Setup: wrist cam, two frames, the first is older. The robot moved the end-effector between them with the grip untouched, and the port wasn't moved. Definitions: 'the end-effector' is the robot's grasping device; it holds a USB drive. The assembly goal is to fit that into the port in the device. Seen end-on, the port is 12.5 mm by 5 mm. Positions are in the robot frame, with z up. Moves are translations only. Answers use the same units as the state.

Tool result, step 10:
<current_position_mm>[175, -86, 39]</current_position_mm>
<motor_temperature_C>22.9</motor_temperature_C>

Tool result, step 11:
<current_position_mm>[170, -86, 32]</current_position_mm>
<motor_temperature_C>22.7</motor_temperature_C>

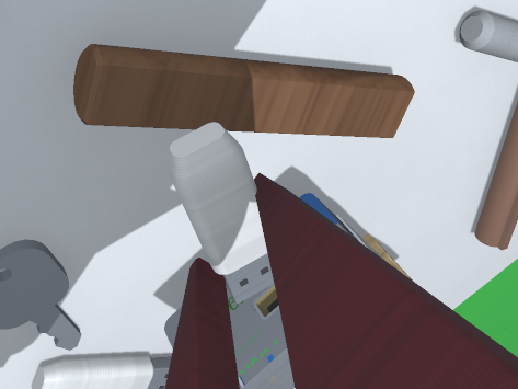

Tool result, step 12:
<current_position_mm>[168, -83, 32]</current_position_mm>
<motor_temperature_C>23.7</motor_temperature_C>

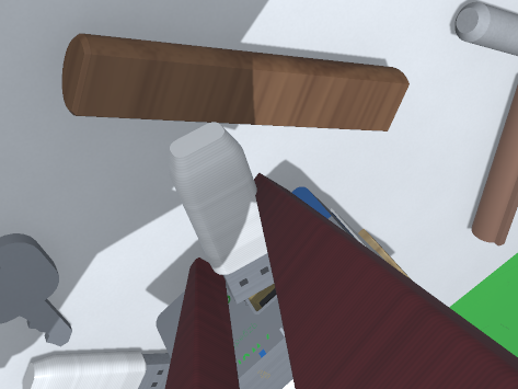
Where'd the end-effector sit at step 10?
[175, -86, 39]
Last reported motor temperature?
23.7 C
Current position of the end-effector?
[168, -83, 32]
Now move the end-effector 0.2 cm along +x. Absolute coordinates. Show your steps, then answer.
Now at [168, -83, 32]
Move by [2, 0, 0]
x: 168 + 2 = 170
y: -83 + 0 = -83
z: 32 + 0 = 32
Answer: [170, -83, 32]
